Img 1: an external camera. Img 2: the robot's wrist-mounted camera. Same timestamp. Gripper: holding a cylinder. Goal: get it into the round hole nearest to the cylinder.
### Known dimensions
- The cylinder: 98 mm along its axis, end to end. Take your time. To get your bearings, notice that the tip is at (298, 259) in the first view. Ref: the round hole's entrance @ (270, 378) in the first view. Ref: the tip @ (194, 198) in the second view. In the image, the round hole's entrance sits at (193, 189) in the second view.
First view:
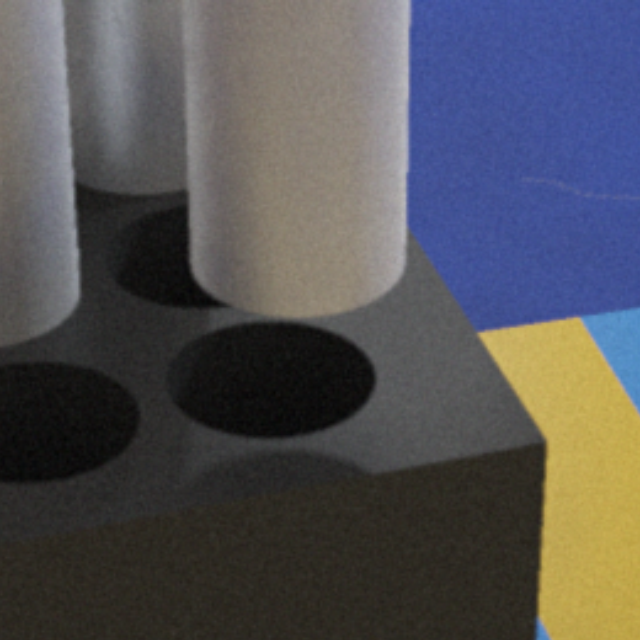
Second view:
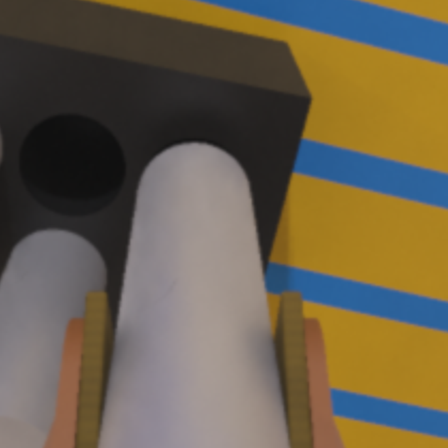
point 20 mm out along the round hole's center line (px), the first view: (268, 194)
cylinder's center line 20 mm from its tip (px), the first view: (296, 65)
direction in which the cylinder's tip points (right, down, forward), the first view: [0.01, 0.79, 0.61]
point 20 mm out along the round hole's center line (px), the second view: (193, 230)
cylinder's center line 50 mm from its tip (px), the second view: (194, 338)
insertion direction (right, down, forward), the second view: [0.00, -0.49, 0.87]
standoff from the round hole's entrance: 12.3 mm
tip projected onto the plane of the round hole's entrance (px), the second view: (193, 174)
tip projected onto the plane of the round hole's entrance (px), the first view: (298, 370)
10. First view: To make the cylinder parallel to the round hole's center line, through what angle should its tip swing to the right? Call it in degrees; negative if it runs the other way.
-0.1
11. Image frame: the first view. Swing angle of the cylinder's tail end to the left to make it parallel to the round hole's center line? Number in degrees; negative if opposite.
-0.1
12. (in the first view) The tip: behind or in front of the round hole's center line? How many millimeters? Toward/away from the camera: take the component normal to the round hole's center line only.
behind, 1.4 mm
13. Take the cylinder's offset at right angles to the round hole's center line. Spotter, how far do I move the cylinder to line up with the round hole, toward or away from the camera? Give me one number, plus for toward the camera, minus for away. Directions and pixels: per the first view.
+1.4 mm
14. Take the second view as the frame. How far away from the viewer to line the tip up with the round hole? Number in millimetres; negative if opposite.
3.0
